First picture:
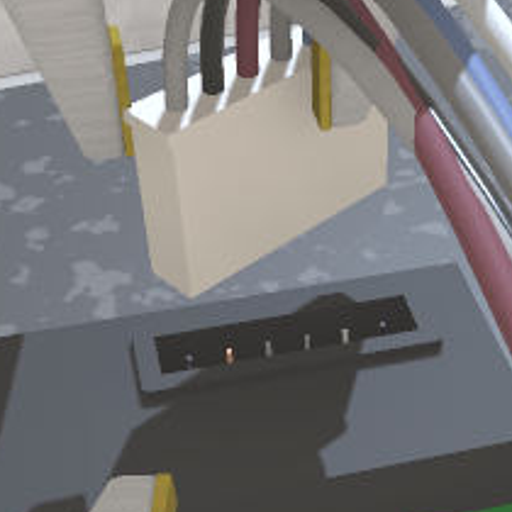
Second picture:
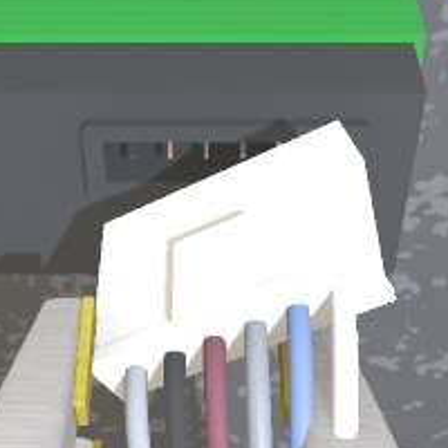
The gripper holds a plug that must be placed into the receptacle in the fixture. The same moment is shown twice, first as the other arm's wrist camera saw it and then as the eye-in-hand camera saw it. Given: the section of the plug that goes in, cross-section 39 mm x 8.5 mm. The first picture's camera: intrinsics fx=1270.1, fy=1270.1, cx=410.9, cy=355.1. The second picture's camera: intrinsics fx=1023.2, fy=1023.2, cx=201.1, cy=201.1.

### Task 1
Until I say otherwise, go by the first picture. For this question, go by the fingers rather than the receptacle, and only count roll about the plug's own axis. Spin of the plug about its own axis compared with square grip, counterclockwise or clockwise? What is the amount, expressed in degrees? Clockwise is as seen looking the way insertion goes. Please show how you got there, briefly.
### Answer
Across its leading end, its midline runs from (171, 286) to (367, 174)
Square in the fingers, that would run from (142, 247) to (401, 208)
So it's rolled about 31° counterclockwise
So: counterclockwise, 31 degrees

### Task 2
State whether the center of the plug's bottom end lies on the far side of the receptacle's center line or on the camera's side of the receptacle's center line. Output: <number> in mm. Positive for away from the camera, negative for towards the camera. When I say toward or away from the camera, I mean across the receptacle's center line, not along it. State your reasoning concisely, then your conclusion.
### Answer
The first picture: leading end at (275, 227), receptacle at (287, 333)
The second picture: leading end at (230, 191), receptacle at (225, 162)
Let g be the gap along the axis, d the offset away from the first picture's camera, and s the offset to the right in the first picture
s ≈ -0.8 mm
In the first picture it looks 15.7 mm out along the axis: 0.76 g + 0.65 d = 15.7
In the second picture it looks 4.3 mm out along the axis: 0.65 g - 0.74 d + 0.15 s = 4.3
Solving: g = 14.7 mm, d = 7.0 mm
So: 7.0

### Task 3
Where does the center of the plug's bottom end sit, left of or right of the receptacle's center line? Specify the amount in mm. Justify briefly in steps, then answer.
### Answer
Leading end at (275, 227), receptacle at (287, 333)
Gap along the axis ≈ 14.7 mm
Pushed straight in, it lands at (280, 303)
Its miss has a component of 5.4 px left
Scale that way ≈ 6.53 px/mm
Offset = 5.4 / 6.53 = 0.8 mm
So: left, 0.8 mm

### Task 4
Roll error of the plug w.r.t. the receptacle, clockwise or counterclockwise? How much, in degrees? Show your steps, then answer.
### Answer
Across its leading end, its midline runs from (171, 286) to (367, 174)
Matched to the receptacle, that would run from (142, 247) to (401, 208)
So it's rolled about 31° counterclockwise
So: counterclockwise, 31 degrees
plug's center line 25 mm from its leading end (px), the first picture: (265, 77)
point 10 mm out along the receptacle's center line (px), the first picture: (284, 281)
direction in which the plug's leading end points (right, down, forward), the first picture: [-0.02, 0.74, 0.67]
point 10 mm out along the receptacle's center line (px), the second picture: (226, 204)
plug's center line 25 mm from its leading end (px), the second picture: (234, 322)
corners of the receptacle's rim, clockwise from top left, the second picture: (102, 141), (348, 141), (343, 182), (105, 182)
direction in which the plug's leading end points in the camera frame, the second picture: [0.00, -0.68, 0.73]
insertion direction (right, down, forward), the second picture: [0.00, -0.68, 0.73]
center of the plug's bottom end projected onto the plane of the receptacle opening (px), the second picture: (228, 128)

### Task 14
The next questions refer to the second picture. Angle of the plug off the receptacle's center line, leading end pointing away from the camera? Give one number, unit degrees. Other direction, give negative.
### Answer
0
